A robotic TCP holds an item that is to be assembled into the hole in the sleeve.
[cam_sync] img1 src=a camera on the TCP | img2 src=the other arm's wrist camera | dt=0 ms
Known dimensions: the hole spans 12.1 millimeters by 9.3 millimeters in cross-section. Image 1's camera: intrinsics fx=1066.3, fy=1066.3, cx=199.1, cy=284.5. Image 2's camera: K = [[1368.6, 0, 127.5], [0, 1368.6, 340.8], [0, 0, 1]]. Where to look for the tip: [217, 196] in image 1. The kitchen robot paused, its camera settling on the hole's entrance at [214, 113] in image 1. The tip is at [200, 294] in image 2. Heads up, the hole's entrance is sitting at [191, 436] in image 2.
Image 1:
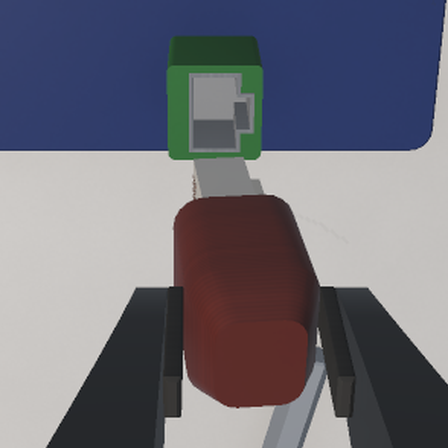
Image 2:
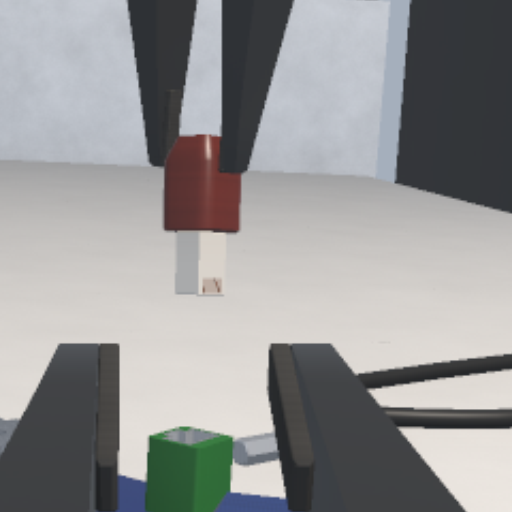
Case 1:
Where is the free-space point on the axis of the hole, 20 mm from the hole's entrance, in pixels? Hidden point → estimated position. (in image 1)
[216, 156]
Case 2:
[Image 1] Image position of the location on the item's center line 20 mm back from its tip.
[238, 276]
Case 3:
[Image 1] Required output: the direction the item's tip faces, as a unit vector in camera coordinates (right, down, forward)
[-0.11, -0.54, 0.84]
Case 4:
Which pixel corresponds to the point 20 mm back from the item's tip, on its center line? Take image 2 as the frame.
[201, 211]
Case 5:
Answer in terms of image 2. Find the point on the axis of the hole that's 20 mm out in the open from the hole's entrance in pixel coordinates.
[196, 356]
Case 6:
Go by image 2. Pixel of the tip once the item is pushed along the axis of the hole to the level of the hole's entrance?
[191, 436]
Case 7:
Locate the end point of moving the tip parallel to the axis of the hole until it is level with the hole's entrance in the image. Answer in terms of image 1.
[214, 113]
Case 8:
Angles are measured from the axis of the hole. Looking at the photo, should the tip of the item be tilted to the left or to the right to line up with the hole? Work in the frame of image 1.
To the right.
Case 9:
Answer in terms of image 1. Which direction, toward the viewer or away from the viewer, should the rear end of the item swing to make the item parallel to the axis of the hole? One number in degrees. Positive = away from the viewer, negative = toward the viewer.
-6
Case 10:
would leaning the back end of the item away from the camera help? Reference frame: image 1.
no
